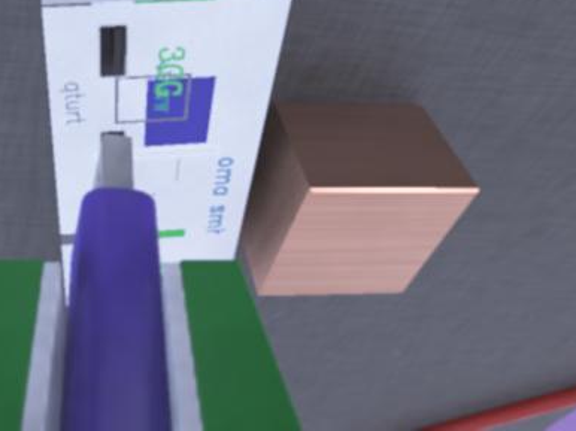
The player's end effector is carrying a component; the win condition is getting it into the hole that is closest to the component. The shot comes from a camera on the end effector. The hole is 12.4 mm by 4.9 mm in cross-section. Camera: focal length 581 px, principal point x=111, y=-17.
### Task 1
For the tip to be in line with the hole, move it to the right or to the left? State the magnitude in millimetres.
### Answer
right, 2.2 mm
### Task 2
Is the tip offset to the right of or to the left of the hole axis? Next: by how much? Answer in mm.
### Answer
left, 2.2 mm
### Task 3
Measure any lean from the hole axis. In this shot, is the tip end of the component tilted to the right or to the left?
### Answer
It's tilted to the right.
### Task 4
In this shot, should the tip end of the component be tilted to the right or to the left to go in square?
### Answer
It should be tilted to the left.
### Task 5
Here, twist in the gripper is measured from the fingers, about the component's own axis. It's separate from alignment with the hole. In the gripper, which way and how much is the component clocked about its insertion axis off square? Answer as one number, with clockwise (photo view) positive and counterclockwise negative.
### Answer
9°
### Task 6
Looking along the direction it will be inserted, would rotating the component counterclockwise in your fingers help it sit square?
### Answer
Yes
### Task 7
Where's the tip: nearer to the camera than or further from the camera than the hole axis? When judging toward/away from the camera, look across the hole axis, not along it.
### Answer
further
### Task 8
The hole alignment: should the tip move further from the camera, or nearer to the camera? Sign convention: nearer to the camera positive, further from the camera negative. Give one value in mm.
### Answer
2.9
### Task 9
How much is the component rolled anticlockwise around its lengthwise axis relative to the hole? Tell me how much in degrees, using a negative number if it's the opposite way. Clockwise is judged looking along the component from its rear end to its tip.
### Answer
-9
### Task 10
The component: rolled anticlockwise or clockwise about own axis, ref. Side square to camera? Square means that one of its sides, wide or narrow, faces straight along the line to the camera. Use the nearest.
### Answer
clockwise
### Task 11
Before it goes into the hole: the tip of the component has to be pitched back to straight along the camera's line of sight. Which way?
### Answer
Toward the lens
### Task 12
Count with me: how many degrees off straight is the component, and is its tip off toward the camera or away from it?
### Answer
4 degrees, away from the camera.
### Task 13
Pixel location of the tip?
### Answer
x=111, y=161
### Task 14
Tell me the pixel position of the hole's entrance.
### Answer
x=113, y=51
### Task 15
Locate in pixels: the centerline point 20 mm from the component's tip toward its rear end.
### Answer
x=111, y=284
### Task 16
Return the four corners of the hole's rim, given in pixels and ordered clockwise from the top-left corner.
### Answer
x=99, y=26, x=127, y=24, x=125, y=75, x=100, y=77
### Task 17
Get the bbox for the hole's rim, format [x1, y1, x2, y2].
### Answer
[99, 24, 127, 77]
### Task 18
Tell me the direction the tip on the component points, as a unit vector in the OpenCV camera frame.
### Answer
[0.00, -0.52, 0.86]
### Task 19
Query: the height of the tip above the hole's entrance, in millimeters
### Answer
21.9 mm
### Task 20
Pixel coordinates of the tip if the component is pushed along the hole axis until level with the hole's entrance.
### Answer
x=102, y=64
